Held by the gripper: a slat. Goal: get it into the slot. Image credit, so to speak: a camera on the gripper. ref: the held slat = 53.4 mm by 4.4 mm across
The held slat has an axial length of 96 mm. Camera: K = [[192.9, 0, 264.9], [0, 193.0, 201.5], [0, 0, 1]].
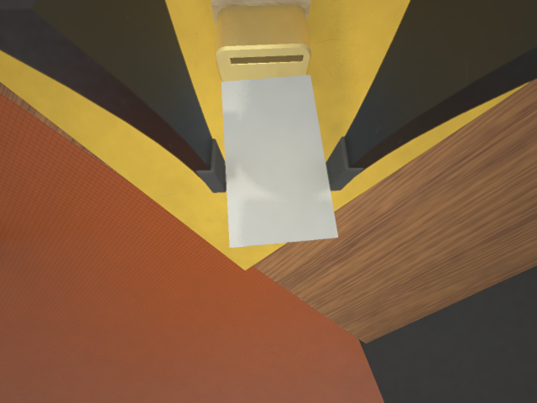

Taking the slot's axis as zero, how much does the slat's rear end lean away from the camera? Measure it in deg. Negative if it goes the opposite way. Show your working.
If it were straight, the slat would be seen about 42° from end-on
It's seen about 46° from end-on
Its rear end leans 46 - 42 = 4° away from the camera, so its tip points towards the camera
Answer: 4
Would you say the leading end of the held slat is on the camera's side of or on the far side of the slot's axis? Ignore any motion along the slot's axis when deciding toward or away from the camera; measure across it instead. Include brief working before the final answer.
Tip at (265, 81), slot at (266, 60)
Gap along the axis ≈ 38.3 mm
Pushed straight in, it lands at (263, 35)
Its miss has a component of 25.1 px towards the camera
Scale that way ≈ 1.47 px/mm
Offset = 25.1 / 1.47 = 17.1 mm
Answer: Camera's side
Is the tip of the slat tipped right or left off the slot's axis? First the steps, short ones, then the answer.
Tip at (265, 81)
50 mm back along its center line: (274, 157)
If it were straight, that would be at (269, 155)
The difference has a component of 4.6 px right
At about 1.84 px/mm, that's 4.6 / 1.84 = 2.5 mm
Its rear end leans asin(2.5 / 50) = 3° that way, so its tip points left
Answer: Left
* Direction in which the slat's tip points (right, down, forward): [-0.09, -0.97, 0.22]
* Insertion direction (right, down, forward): [-0.04, -0.96, 0.27]
